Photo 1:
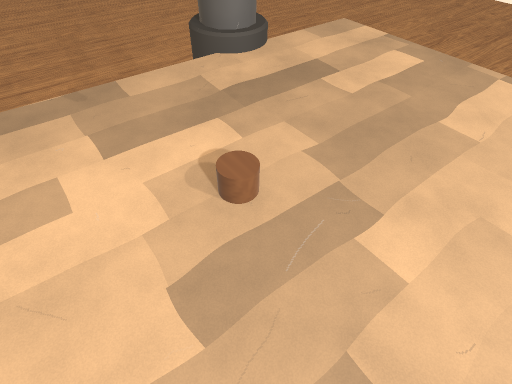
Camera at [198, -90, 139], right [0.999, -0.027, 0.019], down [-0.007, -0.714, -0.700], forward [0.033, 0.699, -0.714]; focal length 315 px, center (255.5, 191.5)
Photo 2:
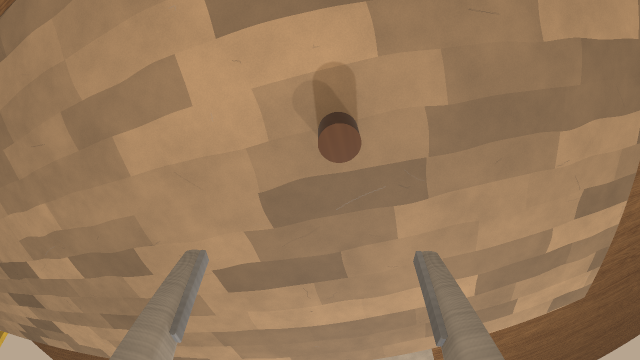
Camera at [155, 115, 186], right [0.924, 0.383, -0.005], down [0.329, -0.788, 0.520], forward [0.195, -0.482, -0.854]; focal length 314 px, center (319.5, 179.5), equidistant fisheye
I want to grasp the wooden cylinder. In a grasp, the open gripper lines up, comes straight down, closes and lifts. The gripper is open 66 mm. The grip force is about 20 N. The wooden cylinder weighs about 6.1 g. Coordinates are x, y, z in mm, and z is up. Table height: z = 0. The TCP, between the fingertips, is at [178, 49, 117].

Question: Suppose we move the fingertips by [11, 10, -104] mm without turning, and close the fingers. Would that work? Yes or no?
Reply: No

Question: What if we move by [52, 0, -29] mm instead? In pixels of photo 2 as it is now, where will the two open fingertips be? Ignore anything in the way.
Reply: [348, 242] and [488, 236]

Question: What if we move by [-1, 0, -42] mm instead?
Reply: [234, 184] and [389, 184]
